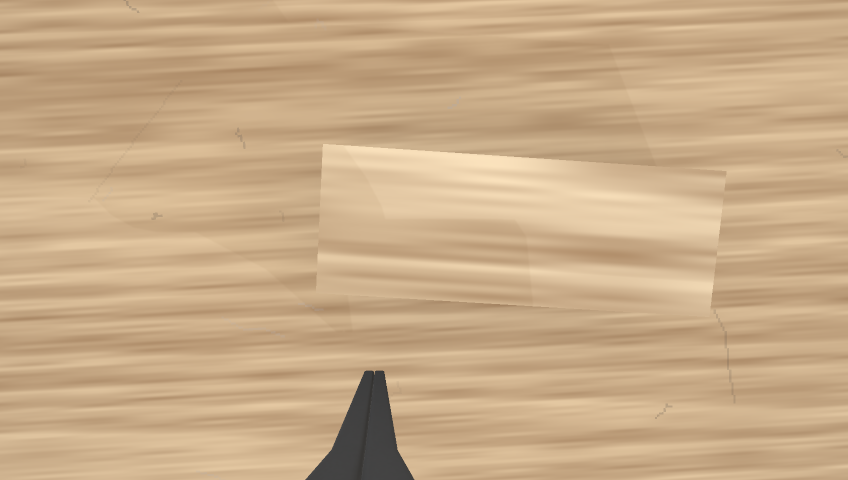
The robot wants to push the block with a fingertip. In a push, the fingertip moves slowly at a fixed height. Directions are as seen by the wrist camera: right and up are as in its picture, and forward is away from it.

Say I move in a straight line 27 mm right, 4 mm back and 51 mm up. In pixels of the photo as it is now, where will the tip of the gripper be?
(483, 193)

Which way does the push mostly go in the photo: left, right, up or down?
up

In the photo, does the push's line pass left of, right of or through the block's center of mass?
Left of it

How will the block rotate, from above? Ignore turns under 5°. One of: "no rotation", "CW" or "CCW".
CW
